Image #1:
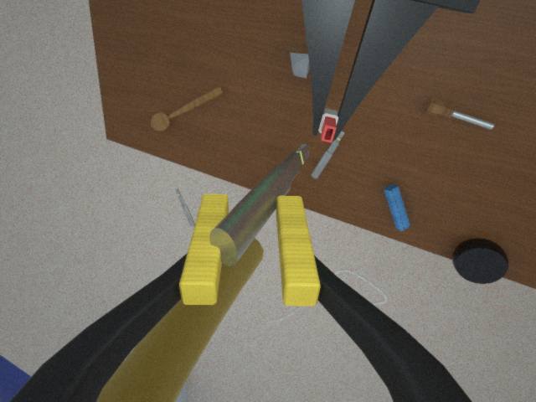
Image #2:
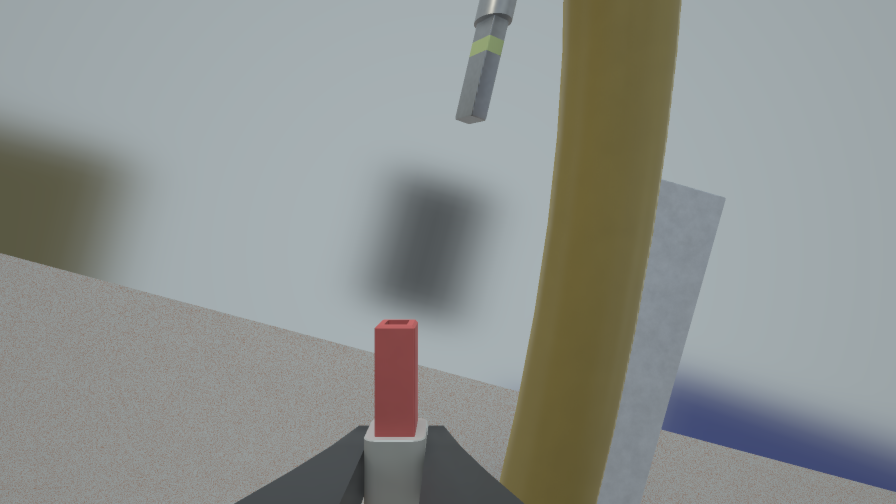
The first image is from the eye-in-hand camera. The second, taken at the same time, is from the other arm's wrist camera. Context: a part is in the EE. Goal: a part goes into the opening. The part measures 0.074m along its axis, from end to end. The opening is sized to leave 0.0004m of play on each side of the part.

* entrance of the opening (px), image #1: [328, 134]
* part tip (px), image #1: [305, 150]
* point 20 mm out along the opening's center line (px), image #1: [329, 149]
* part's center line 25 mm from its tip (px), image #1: [287, 171]
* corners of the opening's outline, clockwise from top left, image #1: [327, 128], [333, 129], [330, 140], [323, 139]
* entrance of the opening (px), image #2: [397, 322]
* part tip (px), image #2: [470, 120]
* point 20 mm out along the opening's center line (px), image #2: [397, 188]
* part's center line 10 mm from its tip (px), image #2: [485, 54]
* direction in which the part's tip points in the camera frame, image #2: [-0.23, 0.97, 0.00]
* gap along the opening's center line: 3.00 cm
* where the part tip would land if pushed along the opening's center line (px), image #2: [470, 323]
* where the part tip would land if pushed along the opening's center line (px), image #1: [308, 127]
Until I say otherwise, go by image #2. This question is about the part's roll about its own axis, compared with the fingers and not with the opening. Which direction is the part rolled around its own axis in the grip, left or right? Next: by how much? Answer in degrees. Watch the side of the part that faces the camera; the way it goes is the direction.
18° right
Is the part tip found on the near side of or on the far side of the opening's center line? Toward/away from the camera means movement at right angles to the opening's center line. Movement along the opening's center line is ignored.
near side
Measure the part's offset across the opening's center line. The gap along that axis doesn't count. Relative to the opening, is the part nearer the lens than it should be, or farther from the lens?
Nearer
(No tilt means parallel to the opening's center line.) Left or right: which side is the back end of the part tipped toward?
Right
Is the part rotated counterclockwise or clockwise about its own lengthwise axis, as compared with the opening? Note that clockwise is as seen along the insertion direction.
counterclockwise
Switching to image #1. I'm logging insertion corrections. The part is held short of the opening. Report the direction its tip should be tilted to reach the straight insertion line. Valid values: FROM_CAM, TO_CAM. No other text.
TO_CAM
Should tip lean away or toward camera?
toward
